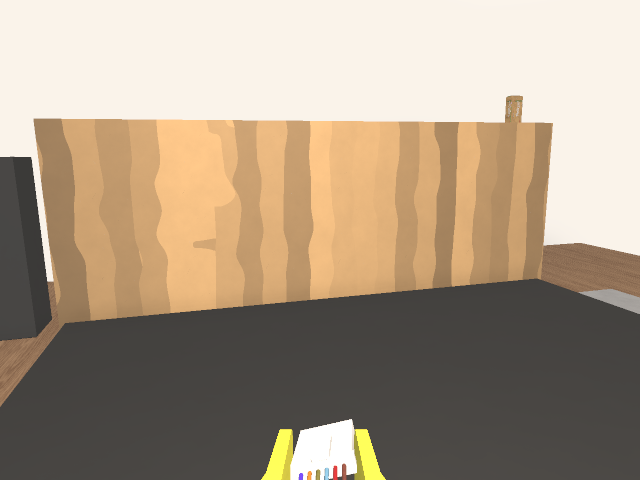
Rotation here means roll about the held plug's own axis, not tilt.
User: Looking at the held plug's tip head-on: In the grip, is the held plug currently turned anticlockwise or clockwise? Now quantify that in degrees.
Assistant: Clockwise, 14°
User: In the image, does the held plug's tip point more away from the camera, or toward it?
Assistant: Away
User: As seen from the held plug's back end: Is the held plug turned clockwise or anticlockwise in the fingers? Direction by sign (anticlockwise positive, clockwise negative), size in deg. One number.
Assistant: 14
